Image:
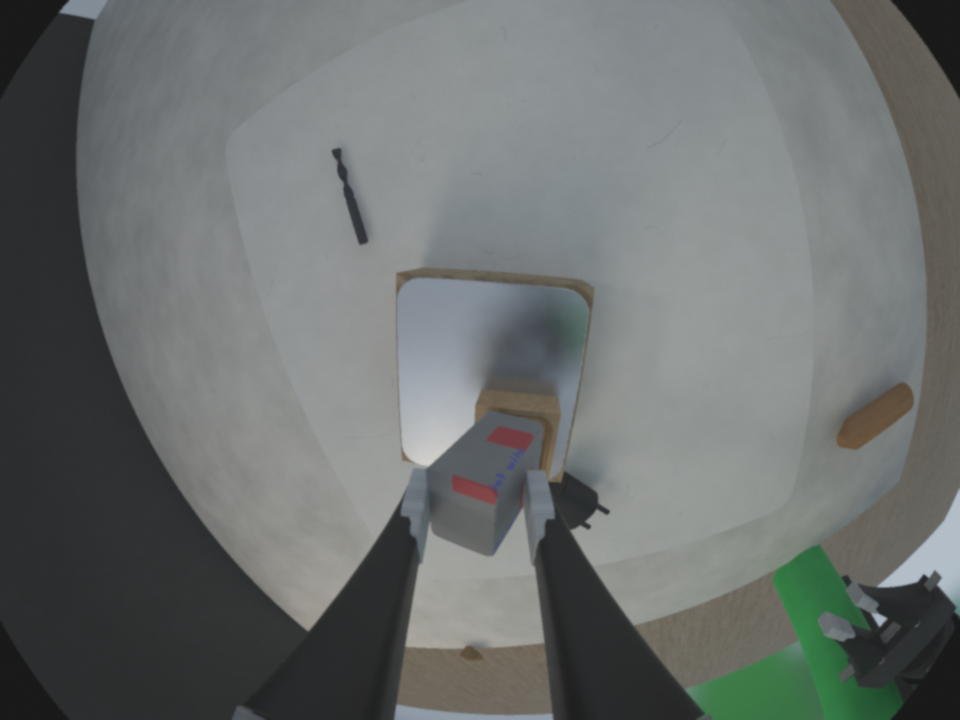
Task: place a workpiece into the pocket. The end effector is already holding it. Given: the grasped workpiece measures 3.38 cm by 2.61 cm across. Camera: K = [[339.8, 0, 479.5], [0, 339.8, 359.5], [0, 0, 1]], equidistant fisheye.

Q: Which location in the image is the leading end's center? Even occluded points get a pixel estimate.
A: (512, 449)

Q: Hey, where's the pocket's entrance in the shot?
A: (512, 452)

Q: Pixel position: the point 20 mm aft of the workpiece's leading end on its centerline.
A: (492, 474)

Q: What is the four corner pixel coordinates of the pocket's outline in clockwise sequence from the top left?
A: (484, 414), (549, 422), (538, 486), (479, 479)

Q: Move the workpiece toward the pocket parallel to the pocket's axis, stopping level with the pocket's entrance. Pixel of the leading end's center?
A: (513, 441)

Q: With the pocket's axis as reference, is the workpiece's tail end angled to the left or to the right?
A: left

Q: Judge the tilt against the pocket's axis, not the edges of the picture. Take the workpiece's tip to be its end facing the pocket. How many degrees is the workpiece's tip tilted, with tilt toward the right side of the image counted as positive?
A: 17.7°

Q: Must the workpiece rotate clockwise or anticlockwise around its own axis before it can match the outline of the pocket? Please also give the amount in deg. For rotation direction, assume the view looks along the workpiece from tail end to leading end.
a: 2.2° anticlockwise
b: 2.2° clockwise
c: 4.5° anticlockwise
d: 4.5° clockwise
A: b

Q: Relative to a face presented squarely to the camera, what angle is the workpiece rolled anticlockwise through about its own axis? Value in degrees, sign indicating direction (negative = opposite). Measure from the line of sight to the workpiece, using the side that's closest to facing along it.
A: 26.6

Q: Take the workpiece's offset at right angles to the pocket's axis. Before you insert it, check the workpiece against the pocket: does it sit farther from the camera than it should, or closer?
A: Closer

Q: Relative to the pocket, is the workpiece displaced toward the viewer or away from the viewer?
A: Toward the viewer
